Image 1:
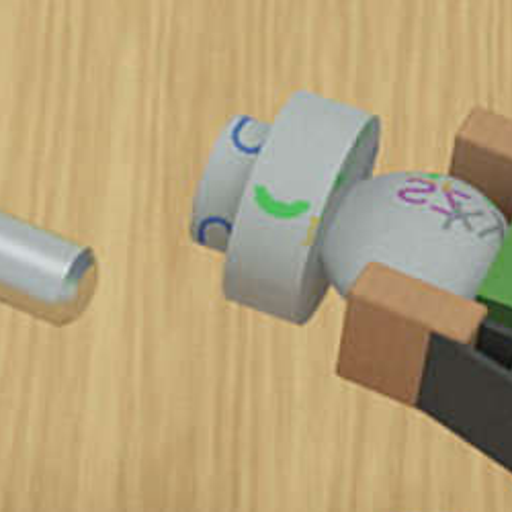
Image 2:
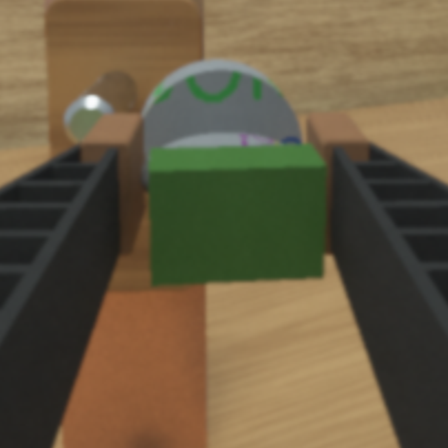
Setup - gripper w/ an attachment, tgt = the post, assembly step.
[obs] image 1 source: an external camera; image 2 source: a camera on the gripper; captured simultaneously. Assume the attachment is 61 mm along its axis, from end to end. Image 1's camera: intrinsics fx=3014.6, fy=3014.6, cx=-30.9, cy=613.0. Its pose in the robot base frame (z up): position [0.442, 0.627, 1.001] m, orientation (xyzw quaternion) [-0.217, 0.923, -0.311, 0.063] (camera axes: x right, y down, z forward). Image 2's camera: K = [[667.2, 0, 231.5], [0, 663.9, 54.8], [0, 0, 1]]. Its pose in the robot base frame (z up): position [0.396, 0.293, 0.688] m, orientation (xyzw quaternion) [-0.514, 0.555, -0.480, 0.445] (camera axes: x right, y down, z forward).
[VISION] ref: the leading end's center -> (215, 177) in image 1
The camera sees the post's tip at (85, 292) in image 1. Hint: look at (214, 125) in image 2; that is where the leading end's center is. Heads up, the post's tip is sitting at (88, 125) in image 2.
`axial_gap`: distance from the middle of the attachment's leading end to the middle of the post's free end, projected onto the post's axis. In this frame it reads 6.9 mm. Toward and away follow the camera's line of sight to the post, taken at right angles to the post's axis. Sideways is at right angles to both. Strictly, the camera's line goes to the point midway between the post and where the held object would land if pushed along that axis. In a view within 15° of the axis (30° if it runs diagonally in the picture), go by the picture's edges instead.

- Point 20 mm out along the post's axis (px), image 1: (195, 339)
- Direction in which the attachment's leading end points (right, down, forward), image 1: [-0.90, -0.36, 0.23]
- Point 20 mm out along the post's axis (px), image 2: (71, 146)
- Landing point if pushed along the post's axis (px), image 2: (214, 119)
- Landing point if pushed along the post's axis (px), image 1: (178, 162)
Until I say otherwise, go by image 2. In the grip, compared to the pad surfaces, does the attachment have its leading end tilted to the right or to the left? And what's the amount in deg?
5 degrees left
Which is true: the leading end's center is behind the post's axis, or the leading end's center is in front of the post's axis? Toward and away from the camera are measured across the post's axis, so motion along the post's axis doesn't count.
In front
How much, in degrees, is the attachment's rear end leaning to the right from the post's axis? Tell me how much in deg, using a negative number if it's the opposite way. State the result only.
+4
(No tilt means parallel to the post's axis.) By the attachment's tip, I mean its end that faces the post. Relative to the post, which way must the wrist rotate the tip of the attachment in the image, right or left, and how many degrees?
Right, 4 degrees
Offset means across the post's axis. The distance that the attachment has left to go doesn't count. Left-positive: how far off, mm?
-29 mm
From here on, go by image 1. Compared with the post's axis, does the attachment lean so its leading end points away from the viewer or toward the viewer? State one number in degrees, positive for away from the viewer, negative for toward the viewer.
-4
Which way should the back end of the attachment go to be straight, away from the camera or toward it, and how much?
Toward the camera, 4 degrees.
